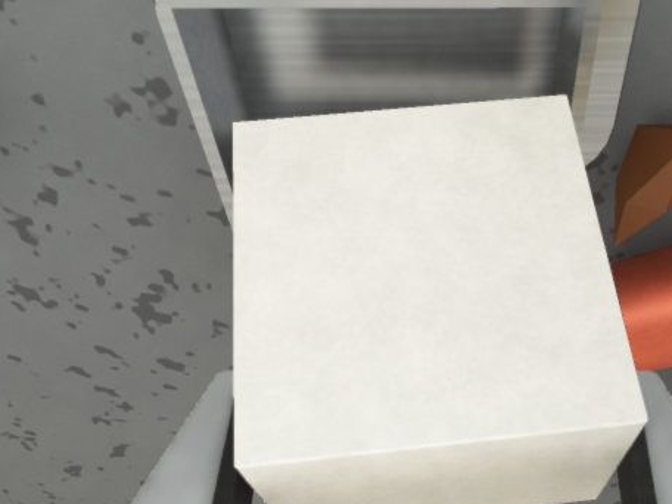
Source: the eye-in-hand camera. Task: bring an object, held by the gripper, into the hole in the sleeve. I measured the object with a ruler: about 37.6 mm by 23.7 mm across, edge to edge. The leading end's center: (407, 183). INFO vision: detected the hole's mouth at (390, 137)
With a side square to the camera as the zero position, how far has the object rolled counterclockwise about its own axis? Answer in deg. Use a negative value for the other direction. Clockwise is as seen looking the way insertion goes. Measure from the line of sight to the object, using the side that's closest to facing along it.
-2.0
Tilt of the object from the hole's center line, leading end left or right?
Left
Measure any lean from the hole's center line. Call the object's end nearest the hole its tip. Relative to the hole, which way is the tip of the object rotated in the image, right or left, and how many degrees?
Left, 8.1 degrees
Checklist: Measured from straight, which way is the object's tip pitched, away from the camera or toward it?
The tip is pitched 8.7° toward the camera.
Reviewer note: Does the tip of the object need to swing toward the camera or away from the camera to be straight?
The tip needs to swing 8.7° away from the camera.
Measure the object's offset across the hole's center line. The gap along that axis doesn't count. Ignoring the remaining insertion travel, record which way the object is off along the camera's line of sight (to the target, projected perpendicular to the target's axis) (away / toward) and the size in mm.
Away, 2.6 mm
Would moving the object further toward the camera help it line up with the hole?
Yes
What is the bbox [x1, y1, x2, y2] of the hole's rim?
[171, 7, 586, 234]
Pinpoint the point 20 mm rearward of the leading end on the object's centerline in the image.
(424, 315)
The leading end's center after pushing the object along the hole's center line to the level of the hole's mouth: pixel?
(409, 157)
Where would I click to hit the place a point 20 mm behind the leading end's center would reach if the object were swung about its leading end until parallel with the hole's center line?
(401, 298)
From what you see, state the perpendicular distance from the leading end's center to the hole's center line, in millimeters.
3.6
